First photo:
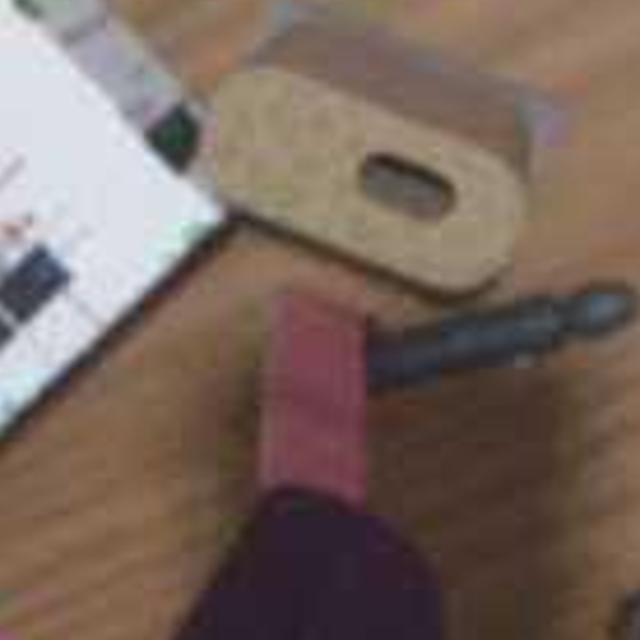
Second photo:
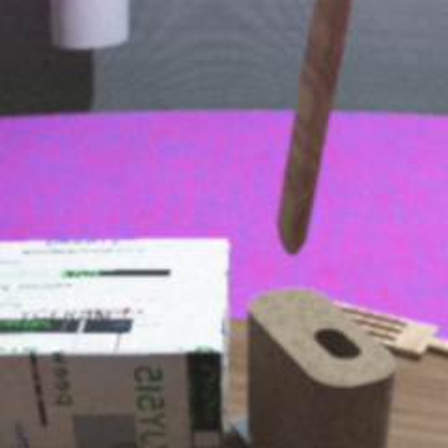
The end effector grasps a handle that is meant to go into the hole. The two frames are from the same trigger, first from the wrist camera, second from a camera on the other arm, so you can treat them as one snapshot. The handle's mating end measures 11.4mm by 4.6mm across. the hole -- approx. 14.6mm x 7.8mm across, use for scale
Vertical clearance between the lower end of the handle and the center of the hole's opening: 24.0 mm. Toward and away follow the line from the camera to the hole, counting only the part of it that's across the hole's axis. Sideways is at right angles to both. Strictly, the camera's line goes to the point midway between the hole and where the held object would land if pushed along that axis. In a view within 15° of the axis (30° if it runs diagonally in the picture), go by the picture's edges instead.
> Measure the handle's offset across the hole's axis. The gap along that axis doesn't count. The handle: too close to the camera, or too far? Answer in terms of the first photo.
Too far

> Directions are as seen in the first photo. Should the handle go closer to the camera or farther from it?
Closer

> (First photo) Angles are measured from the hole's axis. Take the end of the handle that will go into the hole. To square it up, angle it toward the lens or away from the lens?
Toward the lens

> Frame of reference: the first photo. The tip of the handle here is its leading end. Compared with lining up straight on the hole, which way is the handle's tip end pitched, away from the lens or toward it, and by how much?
Away from the lens, 4°

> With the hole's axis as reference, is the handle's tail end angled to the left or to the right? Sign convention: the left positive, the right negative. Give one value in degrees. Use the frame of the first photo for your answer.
-7

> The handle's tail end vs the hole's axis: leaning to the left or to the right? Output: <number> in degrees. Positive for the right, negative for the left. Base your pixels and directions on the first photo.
+7

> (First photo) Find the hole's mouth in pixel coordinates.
(406, 187)

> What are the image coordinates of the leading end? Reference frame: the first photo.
(320, 296)

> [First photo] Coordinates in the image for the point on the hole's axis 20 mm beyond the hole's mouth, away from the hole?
(390, 229)

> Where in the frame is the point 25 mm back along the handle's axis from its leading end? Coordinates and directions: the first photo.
(316, 365)

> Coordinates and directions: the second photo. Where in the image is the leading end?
(288, 247)

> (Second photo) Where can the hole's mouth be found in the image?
(336, 343)

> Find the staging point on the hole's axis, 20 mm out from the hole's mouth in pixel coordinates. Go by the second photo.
(342, 265)

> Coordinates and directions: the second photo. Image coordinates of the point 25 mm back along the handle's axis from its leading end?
(307, 140)

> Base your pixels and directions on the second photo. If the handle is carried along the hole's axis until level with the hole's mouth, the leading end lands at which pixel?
(285, 343)

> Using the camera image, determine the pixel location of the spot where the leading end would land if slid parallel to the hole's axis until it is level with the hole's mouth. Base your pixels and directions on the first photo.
(345, 240)

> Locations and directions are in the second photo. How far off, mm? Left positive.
12 mm

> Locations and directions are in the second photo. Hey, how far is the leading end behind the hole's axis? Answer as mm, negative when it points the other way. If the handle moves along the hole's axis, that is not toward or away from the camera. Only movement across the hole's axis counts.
-1

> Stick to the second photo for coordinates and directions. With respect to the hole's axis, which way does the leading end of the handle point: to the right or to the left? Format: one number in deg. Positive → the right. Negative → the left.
-7

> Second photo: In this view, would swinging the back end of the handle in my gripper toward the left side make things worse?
No
